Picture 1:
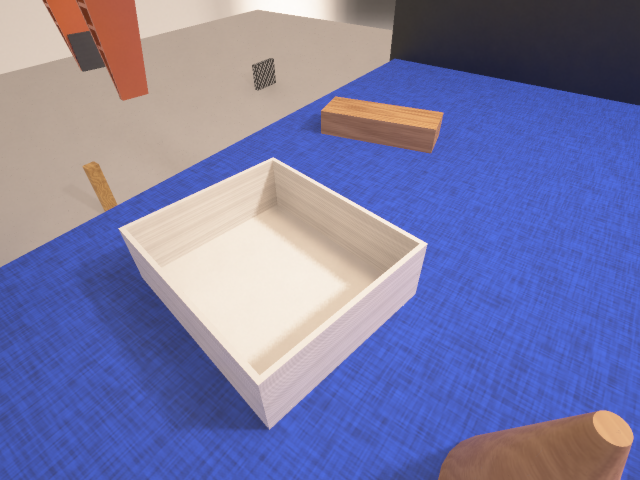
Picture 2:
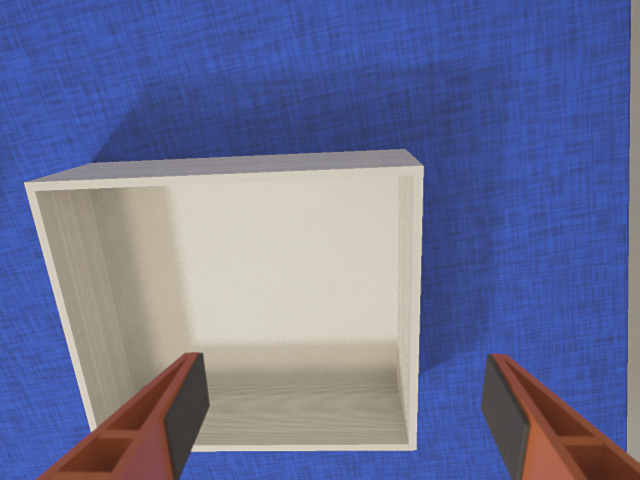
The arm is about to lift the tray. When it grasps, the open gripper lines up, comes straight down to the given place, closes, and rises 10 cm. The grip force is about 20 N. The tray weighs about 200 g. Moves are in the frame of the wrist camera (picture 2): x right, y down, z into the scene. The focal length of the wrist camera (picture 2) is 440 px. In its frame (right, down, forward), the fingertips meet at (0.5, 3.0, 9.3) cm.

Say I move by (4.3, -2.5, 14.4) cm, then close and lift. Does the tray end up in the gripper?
Yes.
